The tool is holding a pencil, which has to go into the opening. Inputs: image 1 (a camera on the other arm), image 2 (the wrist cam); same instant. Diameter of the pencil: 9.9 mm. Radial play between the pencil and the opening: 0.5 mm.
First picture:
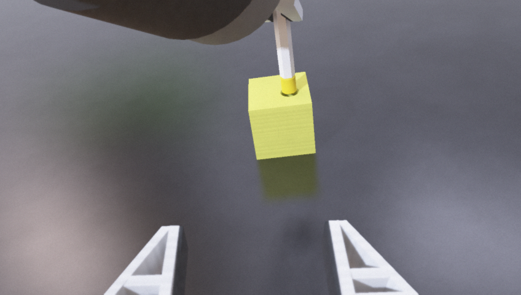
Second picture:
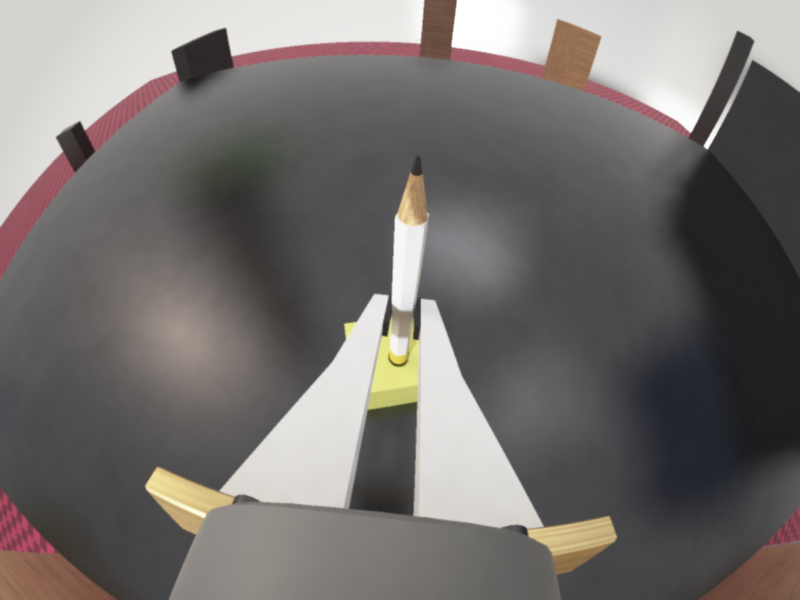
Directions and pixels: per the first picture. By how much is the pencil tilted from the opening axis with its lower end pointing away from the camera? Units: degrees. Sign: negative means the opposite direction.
0.2

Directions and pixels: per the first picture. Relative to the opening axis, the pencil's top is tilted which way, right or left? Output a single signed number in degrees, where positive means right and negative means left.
-0.2

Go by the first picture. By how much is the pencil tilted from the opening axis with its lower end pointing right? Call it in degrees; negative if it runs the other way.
0.2
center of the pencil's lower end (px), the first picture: x=289, y=91
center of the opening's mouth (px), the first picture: x=289, y=91
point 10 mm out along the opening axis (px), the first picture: x=288, y=78
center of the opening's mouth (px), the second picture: x=399, y=356
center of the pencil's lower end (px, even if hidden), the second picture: x=398, y=356
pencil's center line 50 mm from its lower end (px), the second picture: x=403, y=311
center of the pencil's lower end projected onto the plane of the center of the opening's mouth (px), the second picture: x=398, y=356
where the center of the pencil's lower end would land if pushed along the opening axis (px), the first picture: x=289, y=91
